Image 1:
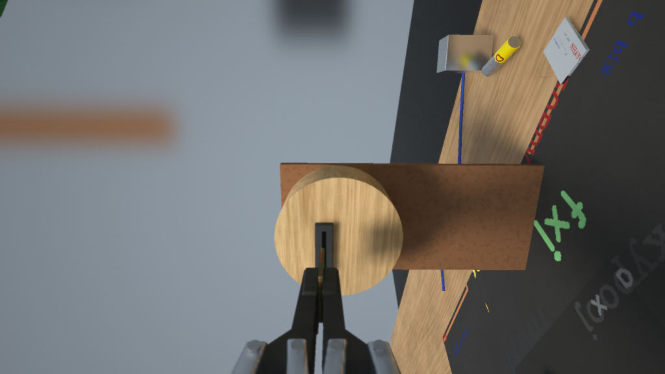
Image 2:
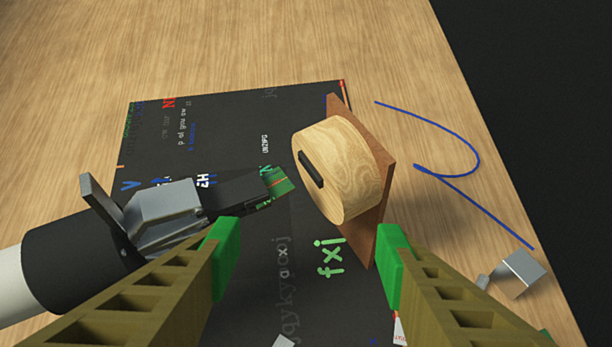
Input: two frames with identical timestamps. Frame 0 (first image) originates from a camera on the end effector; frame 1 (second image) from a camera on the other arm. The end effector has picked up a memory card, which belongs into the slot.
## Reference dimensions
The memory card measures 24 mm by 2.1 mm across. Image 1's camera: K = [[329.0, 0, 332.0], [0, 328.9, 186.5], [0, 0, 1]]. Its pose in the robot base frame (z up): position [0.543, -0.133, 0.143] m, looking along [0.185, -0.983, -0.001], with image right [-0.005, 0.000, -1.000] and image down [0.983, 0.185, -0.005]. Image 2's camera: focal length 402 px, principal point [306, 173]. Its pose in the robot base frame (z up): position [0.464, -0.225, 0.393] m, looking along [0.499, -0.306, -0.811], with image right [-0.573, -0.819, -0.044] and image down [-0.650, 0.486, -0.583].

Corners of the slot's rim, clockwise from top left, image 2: [300, 158], [316, 180], [316, 182], [300, 160]
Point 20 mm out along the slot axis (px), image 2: [284, 181]
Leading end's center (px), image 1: [322, 268]
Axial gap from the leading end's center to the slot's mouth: 17 mm
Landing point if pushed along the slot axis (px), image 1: [323, 253]

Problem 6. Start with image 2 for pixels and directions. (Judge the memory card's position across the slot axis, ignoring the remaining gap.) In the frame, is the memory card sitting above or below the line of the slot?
Above

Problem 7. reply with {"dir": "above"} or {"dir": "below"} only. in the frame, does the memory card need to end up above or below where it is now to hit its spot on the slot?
{"dir": "below"}
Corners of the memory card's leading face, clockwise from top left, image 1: [320, 247], [324, 247], [324, 287], [320, 287]

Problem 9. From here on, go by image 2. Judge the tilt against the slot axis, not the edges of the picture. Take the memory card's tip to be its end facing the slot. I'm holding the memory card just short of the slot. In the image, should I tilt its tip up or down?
Down

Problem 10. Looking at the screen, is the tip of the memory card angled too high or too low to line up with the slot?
Too high
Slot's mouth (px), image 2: [308, 170]
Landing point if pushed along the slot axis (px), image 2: [306, 167]
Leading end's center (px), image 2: [287, 177]

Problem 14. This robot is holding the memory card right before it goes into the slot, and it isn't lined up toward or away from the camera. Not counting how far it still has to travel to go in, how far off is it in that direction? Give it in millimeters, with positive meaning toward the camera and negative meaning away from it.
-1 mm

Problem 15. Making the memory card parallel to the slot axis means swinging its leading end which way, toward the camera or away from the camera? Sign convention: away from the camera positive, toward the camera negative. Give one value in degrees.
-2

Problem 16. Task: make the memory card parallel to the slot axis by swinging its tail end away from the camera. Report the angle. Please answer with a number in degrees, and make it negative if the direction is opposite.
2
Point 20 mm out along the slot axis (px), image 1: [323, 267]
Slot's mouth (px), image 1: [324, 250]
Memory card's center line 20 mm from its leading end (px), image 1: [321, 286]
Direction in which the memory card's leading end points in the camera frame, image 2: [0.84, -0.47, 0.29]
